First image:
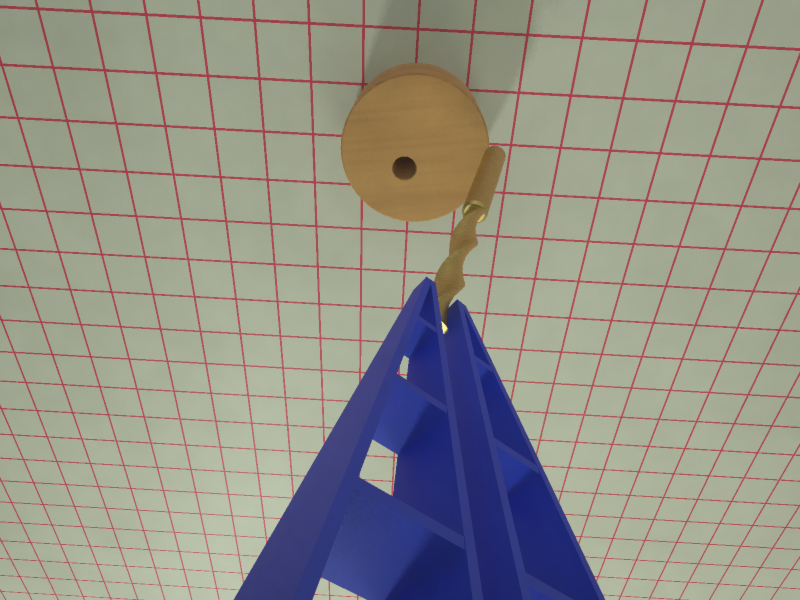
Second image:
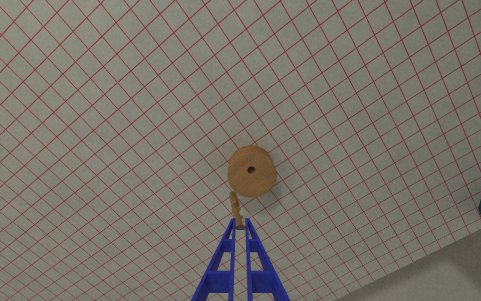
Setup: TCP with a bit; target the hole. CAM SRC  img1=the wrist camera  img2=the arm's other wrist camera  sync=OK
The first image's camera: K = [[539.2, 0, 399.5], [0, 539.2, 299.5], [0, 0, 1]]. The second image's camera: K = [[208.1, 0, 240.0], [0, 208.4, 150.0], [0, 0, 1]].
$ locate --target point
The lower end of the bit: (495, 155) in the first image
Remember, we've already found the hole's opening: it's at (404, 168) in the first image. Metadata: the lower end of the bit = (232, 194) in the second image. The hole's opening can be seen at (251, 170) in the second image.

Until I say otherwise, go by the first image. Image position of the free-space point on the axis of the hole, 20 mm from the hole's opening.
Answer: (402, 183)
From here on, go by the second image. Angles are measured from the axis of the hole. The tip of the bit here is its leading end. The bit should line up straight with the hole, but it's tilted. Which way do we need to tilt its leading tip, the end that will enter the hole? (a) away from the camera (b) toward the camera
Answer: b
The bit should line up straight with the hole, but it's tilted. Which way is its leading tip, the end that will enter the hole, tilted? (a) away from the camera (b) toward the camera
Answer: a
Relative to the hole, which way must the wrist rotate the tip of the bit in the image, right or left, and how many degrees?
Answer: Right, 6 degrees
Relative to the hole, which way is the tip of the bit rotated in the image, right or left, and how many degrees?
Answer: Left, 6 degrees
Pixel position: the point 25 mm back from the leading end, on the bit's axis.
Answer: (234, 199)
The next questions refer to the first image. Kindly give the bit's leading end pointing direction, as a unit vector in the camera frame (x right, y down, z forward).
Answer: [0.28, -0.61, 0.74]
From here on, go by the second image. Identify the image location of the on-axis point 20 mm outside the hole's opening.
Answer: (252, 176)
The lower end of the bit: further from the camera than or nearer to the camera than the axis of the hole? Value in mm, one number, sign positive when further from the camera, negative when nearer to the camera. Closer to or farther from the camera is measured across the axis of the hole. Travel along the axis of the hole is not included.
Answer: 29
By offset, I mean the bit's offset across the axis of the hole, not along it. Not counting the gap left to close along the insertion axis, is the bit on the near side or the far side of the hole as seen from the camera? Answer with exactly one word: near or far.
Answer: far
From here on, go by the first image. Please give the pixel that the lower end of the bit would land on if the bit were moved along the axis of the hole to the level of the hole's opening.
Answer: (492, 149)
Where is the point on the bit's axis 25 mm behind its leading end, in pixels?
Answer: (485, 183)
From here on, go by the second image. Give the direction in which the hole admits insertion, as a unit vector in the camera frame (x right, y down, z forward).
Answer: [0.00, -0.30, 0.95]
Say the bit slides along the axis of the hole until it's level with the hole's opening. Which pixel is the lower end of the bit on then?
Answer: (233, 191)
